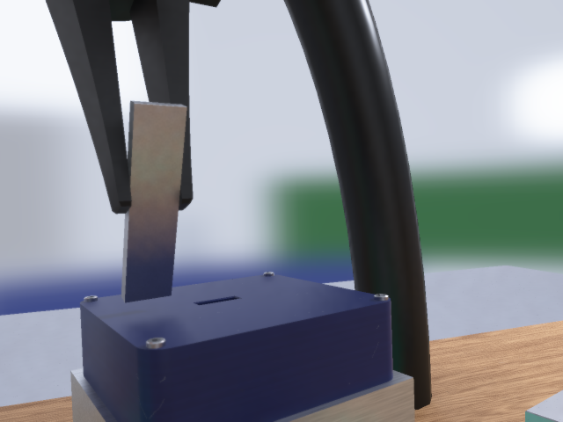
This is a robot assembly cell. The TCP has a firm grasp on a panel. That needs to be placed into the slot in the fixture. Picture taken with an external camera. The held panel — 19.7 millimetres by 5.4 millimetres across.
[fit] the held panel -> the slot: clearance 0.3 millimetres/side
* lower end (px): [146, 296]
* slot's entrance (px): [217, 300]
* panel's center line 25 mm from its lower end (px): [150, 242]
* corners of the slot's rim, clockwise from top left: [194, 302], [234, 296], [240, 298], [199, 304]
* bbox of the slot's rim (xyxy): [194, 296, 240, 304]
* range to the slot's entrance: 22.3 cm
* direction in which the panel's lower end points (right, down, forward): [-0.15, 0.94, 0.31]
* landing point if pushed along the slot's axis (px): [147, 310]
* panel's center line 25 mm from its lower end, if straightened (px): [144, 237]
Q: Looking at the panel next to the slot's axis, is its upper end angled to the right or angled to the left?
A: right
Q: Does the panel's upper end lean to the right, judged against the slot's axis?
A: yes
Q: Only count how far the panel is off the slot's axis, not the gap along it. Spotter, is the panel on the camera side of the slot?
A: Yes
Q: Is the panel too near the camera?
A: Yes
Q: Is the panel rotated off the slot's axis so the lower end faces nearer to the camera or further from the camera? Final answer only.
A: further
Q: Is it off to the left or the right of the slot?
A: left
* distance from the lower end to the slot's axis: 32.0 mm
